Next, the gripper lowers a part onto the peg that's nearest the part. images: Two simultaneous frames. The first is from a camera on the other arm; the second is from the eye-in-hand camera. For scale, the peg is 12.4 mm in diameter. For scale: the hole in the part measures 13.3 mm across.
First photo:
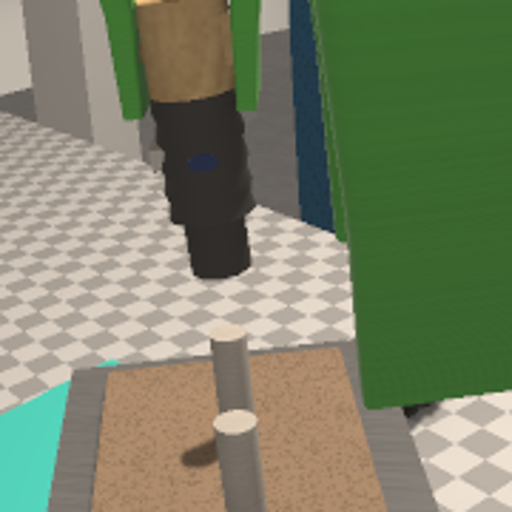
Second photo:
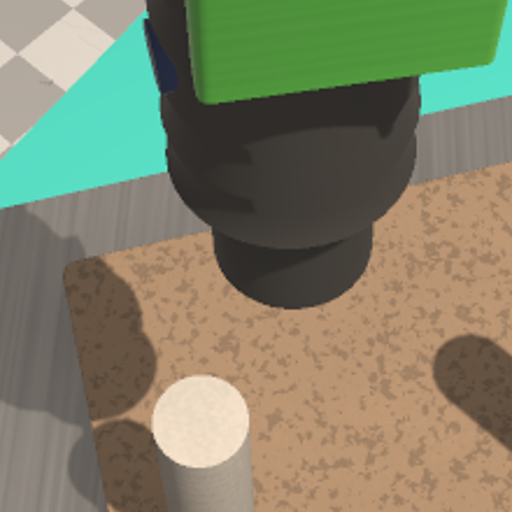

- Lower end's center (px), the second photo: [292, 241]
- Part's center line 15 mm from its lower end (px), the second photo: [291, 156]

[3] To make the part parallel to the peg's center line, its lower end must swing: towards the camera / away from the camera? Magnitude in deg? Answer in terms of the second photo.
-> 3.4° away

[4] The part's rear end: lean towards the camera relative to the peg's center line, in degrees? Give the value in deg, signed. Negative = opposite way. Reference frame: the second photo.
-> -3.4

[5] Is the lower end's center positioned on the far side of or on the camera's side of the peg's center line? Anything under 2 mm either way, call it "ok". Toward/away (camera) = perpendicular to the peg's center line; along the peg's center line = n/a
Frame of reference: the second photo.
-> ok

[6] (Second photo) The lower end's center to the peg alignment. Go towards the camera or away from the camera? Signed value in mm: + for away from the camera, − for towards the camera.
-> -1
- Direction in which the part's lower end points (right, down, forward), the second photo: [0.04, 0.65, 0.76]
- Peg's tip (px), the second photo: [200, 420]

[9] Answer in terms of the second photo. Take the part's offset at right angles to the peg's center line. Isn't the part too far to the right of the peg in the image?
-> Yes

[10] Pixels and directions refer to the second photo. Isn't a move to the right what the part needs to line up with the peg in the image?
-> No
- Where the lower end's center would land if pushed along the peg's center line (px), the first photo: [236, 399]
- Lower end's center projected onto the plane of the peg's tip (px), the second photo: [292, 405]
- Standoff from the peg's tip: 42 mm
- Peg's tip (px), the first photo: [235, 421]
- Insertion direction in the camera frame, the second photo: [0.03, 0.61, 0.79]
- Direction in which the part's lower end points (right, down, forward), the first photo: [0.08, 0.86, 0.51]
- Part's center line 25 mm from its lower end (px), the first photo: [207, 181]

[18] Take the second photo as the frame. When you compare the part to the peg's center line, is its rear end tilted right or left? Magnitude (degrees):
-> 0.4° left
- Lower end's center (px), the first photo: [221, 267]
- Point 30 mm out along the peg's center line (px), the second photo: [187, 311]
